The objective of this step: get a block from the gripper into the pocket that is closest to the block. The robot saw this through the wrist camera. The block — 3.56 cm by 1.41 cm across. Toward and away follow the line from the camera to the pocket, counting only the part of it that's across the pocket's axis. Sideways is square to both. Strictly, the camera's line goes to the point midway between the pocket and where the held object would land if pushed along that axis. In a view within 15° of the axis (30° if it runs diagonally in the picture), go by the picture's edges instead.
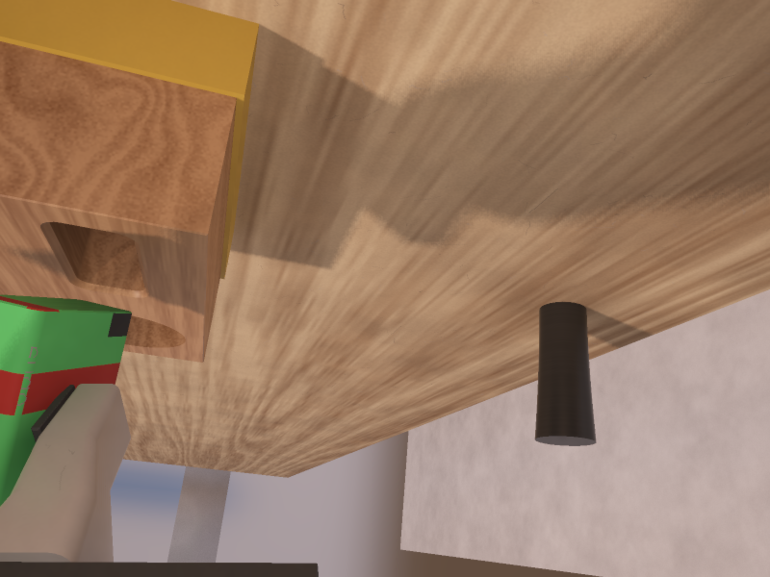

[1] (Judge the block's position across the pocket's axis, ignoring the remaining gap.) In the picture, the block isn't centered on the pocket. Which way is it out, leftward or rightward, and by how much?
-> Leftward, 5.2 mm
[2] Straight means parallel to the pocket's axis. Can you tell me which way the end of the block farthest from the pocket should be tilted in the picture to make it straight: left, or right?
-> Left
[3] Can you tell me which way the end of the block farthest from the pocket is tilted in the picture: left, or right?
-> Right
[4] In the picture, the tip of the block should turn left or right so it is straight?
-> right
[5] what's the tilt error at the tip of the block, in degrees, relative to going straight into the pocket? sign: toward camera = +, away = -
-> +21°
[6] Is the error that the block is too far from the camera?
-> No
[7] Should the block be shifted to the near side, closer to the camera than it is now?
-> No
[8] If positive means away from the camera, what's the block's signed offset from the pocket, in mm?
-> -11.1 mm
